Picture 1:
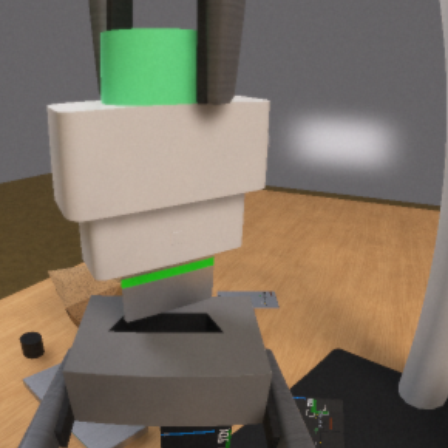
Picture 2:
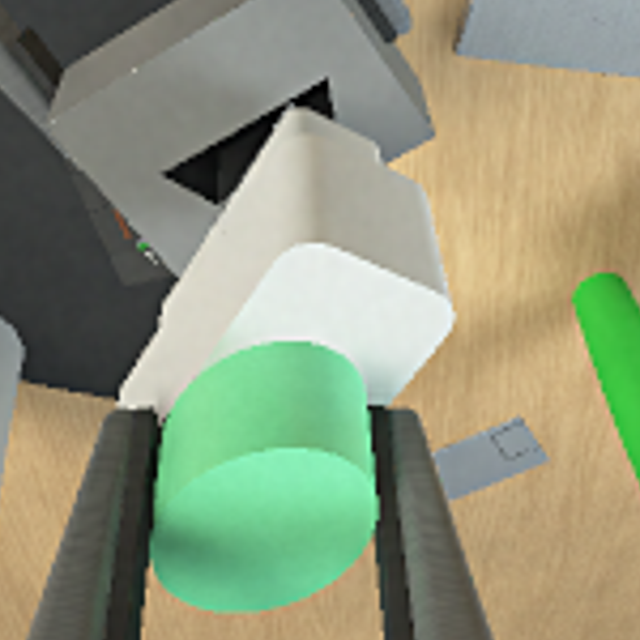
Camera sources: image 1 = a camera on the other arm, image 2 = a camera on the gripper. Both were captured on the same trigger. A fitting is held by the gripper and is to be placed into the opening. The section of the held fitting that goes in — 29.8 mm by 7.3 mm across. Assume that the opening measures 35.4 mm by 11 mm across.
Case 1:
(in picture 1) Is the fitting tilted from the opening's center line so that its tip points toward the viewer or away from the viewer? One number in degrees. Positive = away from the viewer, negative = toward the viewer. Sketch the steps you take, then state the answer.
If it were straight, the fitting would be seen about 56° from end-on
It's seen about 55° from end-on
Its back end leans 56 - 55 = 1° toward the viewer, so its tip points away from the viewer
So: +1
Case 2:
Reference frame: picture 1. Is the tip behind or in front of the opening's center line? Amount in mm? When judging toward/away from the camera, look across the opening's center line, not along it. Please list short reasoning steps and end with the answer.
Picture 1: tip at [165, 304], opening at [166, 322]
Picture 2: tip at [267, 175], opening at [259, 150]
Let g be the gap along the axis, d the offset away from picture 1's camera, and s the offset to the right in picture 1
s ≈ -0.1 mm
In picture 1 it looks 5.7 mm out along the axis: 0.8 g + 0.6 d = 5.7
In picture 2 it looks 1.4 mm across the axis (right is positive): 0.6 d - 0.8 s = 1.4
Solving: g = 5.5 mm, d = 2.2 mm
So: behind, 2.2 mm
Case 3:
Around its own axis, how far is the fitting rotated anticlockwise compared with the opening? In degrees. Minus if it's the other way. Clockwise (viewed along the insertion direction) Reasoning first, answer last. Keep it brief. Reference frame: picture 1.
Across its tip, its midline runs from [124, 315] to [203, 293]
Matched to the opening, that would run from [122, 303] to [209, 304]
So it's rolled about 27° anticlockwise
So: +27
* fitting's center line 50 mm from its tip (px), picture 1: [162, 146]
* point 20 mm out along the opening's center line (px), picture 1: [165, 267]
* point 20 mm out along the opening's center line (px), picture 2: [258, 214]
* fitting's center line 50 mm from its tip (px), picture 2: [263, 367]
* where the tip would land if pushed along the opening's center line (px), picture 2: [266, 158]
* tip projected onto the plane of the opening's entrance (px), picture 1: [165, 318]
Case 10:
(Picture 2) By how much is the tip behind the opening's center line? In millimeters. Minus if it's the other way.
+1.8
